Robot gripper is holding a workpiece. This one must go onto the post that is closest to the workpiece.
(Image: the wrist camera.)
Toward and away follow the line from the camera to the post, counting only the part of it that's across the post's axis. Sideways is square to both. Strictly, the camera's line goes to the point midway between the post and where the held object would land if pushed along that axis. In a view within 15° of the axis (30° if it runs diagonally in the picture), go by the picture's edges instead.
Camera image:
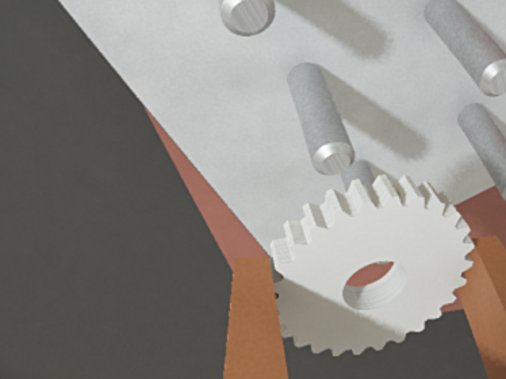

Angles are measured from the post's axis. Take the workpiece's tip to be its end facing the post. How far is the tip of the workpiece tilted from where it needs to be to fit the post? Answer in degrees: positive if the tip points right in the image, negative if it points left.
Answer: -4°
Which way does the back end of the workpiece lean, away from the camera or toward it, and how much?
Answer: Toward the camera, 10 degrees.
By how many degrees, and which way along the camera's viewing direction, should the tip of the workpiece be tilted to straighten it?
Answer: 10° toward the camera
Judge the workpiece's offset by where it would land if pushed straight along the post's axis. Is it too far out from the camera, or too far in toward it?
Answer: Too far out from the camera, 1.3 mm.
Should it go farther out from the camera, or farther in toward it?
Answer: Farther in toward the camera, 1.3 mm.
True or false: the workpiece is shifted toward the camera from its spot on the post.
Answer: False
